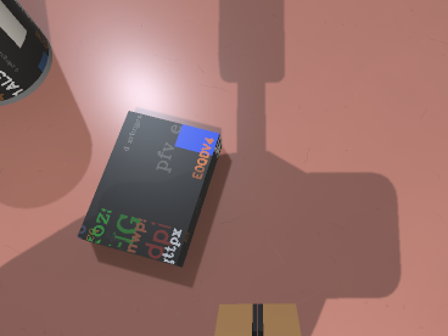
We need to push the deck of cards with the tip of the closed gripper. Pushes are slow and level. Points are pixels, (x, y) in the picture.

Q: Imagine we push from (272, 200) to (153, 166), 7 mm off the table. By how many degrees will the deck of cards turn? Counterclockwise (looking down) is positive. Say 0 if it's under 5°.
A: 20
